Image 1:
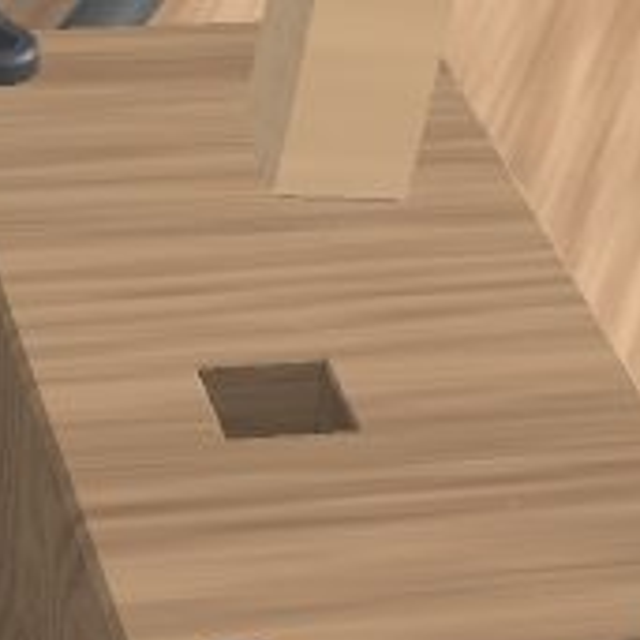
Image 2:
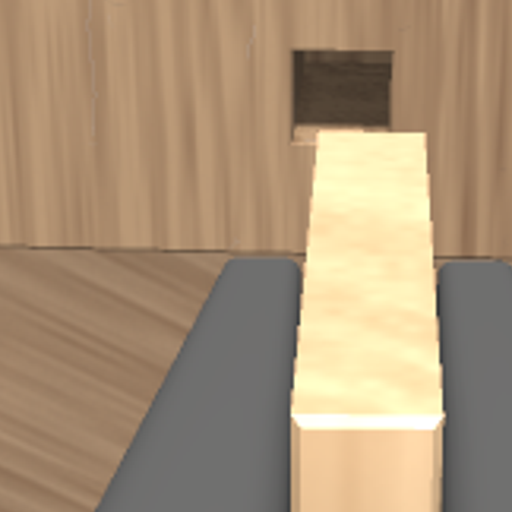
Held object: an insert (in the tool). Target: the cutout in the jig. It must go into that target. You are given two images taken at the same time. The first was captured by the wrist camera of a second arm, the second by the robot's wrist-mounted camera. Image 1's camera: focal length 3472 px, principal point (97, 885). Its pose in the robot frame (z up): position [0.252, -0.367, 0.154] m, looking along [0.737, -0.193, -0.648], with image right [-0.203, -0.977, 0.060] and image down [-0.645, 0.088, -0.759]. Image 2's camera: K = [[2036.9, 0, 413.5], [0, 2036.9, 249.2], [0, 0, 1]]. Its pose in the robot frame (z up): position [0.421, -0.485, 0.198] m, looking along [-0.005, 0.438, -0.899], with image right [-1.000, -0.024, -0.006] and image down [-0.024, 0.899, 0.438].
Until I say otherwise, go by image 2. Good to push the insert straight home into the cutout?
Not yet. Swing the insert's tail end 5.6° away from the camera, pivoting on its leading end. Move the insert 2.8 mm left and 0.5 mm away from the camera. Then slide it straight in.
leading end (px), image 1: (320, 169)
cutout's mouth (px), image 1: (275, 397)
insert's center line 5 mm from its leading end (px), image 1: (338, 91)
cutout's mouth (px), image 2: (341, 98)
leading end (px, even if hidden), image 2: (370, 180)
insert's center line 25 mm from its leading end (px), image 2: (368, 303)
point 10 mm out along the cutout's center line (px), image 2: (336, 145)
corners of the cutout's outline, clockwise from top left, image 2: (292, 51), (391, 53), (389, 145), (292, 142)
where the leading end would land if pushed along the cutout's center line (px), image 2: (376, 96)
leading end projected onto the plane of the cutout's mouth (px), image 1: (292, 422)
